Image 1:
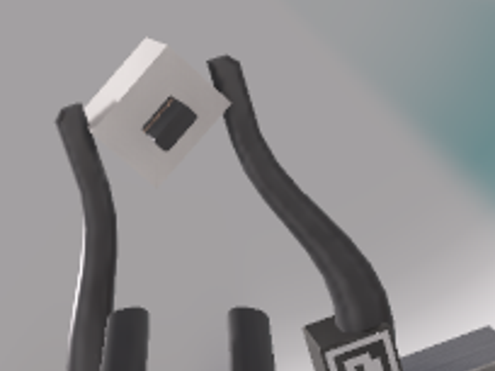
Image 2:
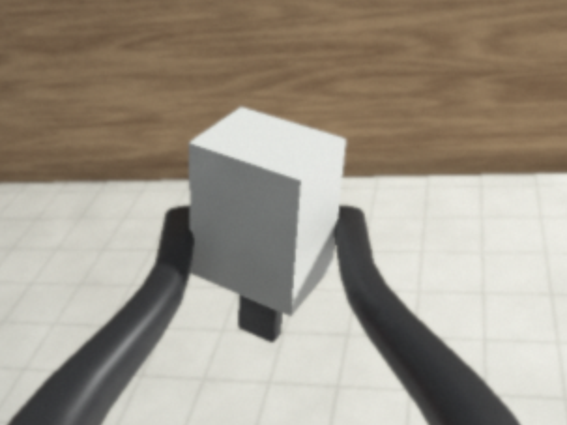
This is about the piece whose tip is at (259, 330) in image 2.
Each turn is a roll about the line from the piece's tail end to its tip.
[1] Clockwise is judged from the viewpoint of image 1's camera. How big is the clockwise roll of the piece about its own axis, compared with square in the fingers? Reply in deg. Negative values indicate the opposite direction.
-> -30.5

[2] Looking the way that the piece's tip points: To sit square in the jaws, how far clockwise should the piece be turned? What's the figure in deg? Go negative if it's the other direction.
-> -30.5
